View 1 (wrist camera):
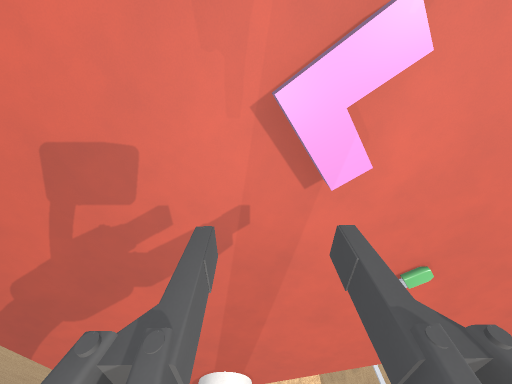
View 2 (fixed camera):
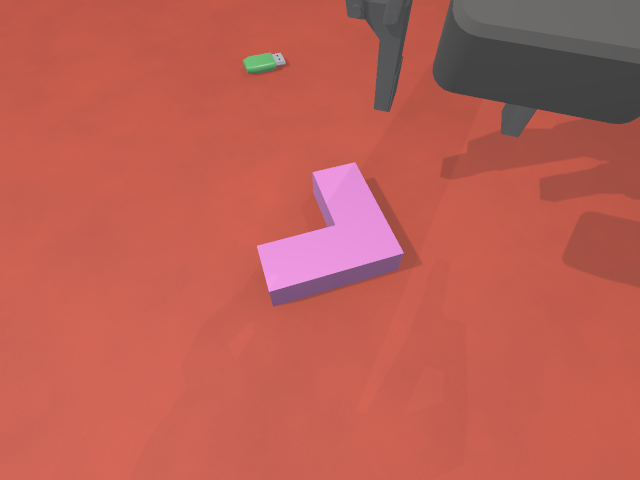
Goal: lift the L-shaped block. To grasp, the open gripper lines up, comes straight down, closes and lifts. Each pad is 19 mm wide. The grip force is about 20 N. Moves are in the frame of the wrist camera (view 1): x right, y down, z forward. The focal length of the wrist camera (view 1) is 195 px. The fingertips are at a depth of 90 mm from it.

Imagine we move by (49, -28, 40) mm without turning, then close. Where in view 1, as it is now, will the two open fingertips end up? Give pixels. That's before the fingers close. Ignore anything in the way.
(301, 184) and (381, 184)

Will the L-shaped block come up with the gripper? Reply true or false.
false
